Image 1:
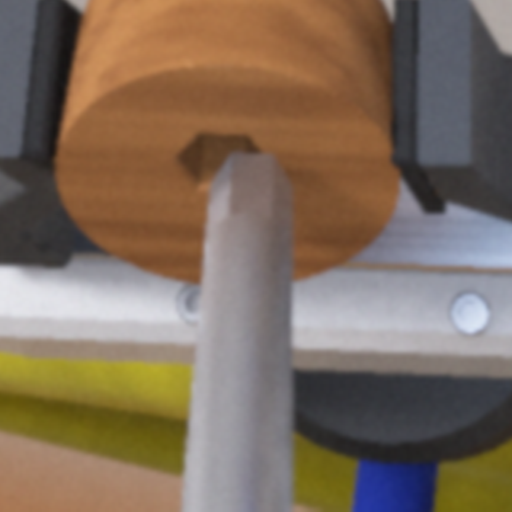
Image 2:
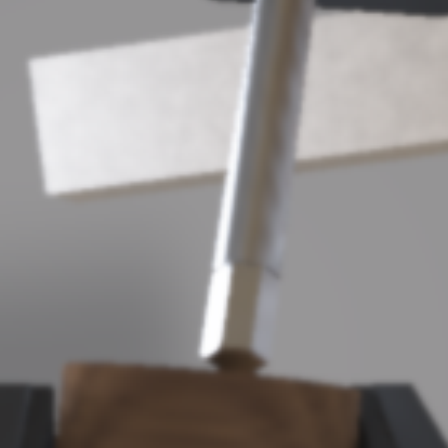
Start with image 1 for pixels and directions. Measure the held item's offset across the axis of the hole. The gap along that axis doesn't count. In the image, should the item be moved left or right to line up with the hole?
Left
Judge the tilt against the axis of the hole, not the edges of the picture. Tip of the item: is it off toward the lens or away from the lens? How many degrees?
Away from the lens, 21°
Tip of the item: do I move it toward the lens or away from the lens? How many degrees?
Toward the lens, 21°
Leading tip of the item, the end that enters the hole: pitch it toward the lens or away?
Toward the lens
